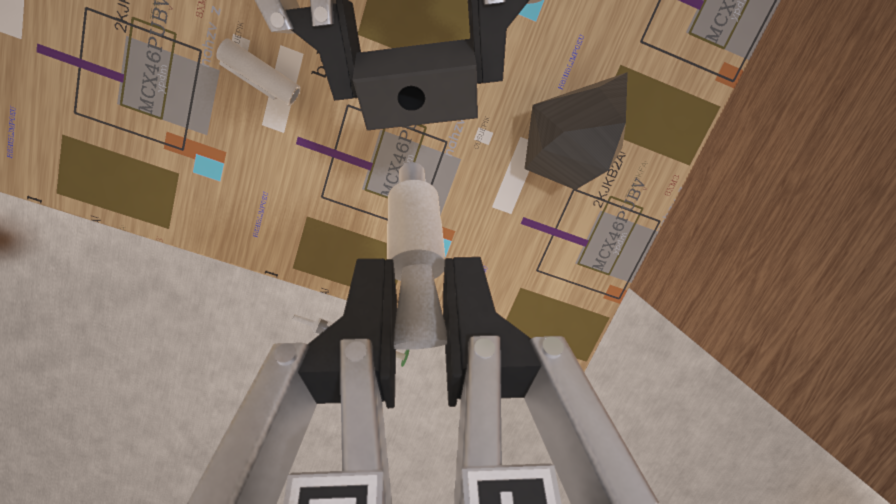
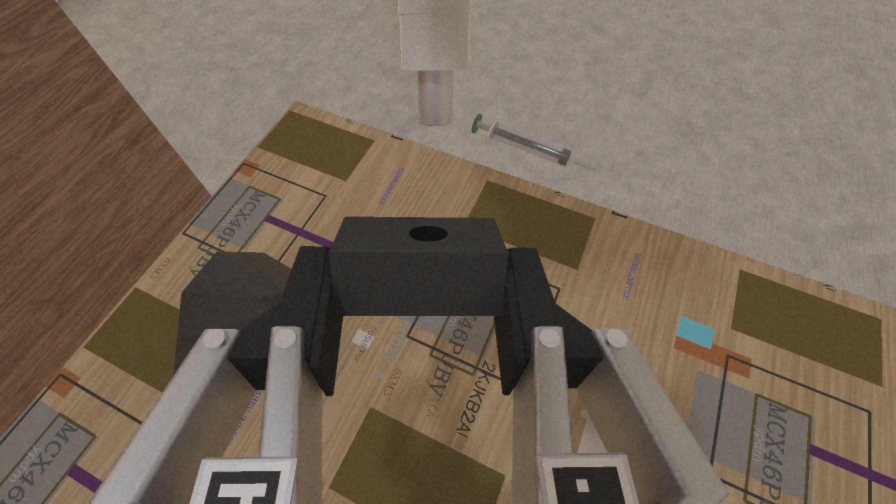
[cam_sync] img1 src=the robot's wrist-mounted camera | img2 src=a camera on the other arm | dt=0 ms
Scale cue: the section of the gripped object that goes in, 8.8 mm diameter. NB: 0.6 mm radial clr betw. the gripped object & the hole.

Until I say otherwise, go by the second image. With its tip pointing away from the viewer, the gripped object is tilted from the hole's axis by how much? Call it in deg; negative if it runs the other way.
-1
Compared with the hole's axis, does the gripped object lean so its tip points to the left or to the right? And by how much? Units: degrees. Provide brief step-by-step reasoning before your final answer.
Tip at [435, 123]
20 mm back along its center line: [435, 35]
If it were straight, that would be at [437, 35]
The difference has a component of 2.6 px to the left
At about 4.25 px/mm, that's 2.6 / 4.25 = 0.6 mm
Its tail end leans asin(0.6 / 20) = 2° that way, so its tip points to the right
Final answer: Right, 2°
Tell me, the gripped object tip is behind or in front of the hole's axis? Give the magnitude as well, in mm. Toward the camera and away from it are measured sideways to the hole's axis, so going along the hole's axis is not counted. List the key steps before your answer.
The second image: tip at [435, 123], hole at [428, 233]
The first image: tip at [411, 171], hole at [411, 98]
Let g be the gap along the axis, d the offset away from the second image's camera, and s the offset to the right in the second image
s ≈ 1.3 mm
In the second image it looks 28.1 mm out along the axis: 0.91 g + 0.41 d = 28.1
In the first image it looks 23.6 mm out along the axis: 0.54 g + 0.84 d + 0.1 s = 23.6
Solving: g = 25.7 mm, d = 11.4 mm
Final answer: Behind, 11.4 mm
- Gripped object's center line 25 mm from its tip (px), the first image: [414, 226]
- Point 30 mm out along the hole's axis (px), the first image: [411, 152]
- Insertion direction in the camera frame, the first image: [-0.04, -0.79, 0.61]
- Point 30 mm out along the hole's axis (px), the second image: [430, 112]
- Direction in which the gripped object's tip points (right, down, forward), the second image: [0.01, 0.90, 0.43]
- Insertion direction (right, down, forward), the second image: [-0.02, 0.89, 0.45]
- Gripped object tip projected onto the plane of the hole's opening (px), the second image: [433, 216]
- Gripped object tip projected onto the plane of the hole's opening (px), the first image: [411, 126]
